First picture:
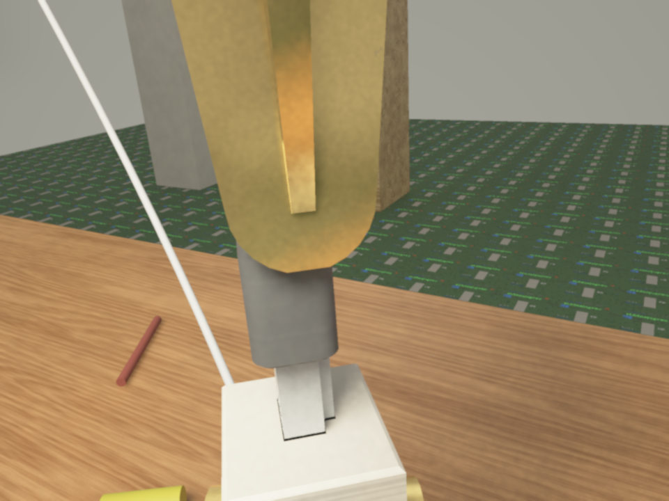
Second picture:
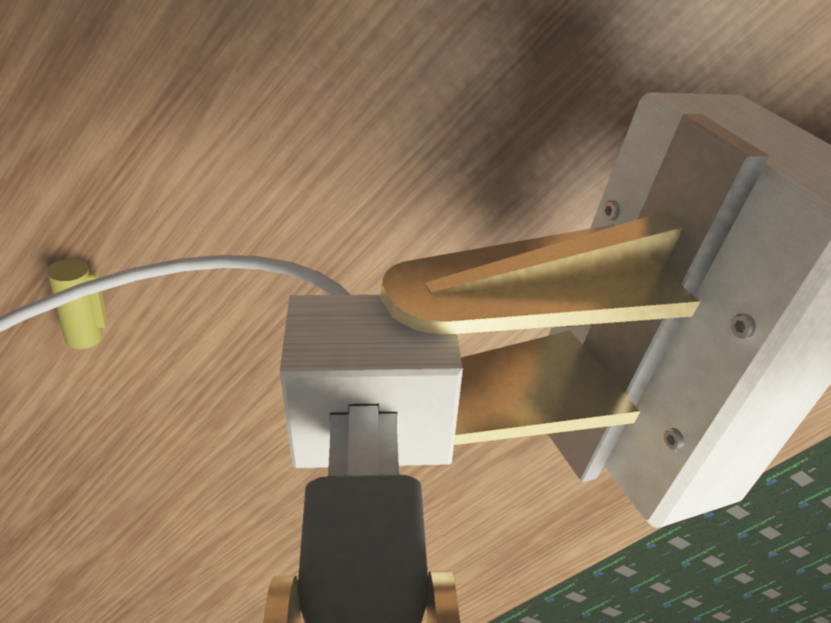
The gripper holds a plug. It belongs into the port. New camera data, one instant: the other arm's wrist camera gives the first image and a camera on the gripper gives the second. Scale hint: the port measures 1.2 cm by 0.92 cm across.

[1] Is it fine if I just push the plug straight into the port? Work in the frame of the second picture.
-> Yes. It's lined up and straight, so slide it straight in.
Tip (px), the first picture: (300, 414)
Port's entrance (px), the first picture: (300, 415)
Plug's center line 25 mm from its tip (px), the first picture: (285, 279)
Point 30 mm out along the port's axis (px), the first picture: (281, 250)
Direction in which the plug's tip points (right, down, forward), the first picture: [0.07, 0.94, 0.34]
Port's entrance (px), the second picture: (364, 424)
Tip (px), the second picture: (364, 425)
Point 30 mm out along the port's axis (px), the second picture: (363, 584)
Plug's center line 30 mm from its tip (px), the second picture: (363, 585)
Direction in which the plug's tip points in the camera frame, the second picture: [-0.06, -0.66, 0.75]
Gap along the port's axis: 0.2 mm
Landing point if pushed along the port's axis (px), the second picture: (364, 424)
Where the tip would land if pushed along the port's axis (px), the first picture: (300, 415)
